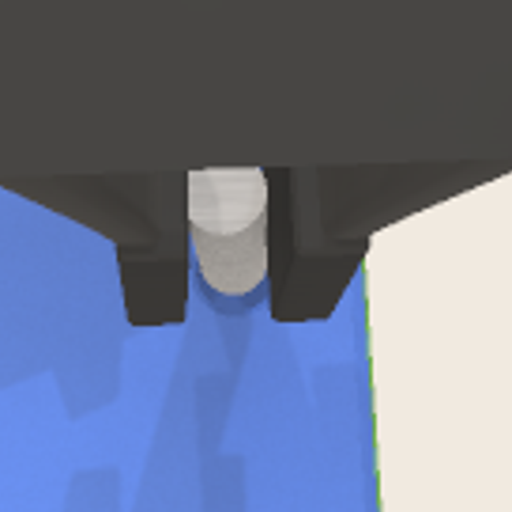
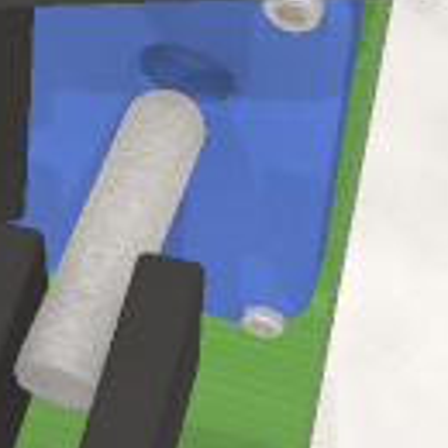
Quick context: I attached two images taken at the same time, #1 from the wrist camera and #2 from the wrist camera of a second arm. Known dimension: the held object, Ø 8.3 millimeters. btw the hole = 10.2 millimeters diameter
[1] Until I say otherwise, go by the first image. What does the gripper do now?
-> It's lined up and straight, so guide it straight in.
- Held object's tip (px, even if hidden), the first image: (234, 268)
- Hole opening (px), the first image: (235, 271)
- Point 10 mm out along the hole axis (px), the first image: (235, 256)
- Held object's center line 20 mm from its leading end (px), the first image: (229, 228)
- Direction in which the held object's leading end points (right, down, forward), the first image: [0.17, 0.19, 0.97]
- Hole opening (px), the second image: (184, 80)
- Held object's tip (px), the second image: (176, 99)
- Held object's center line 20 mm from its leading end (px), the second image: (108, 259)
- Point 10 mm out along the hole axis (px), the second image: (155, 158)
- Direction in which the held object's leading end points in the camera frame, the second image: [0.28, -0.79, 0.54]
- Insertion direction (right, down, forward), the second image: [0.26, -0.81, 0.52]
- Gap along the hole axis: 2.4 mm
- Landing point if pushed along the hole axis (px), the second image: (183, 80)
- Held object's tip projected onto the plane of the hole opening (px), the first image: (234, 271)
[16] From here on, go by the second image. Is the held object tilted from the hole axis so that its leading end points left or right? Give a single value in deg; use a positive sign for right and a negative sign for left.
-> +2
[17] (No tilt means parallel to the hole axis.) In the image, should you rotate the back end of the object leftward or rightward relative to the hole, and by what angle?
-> Rightward, 2°
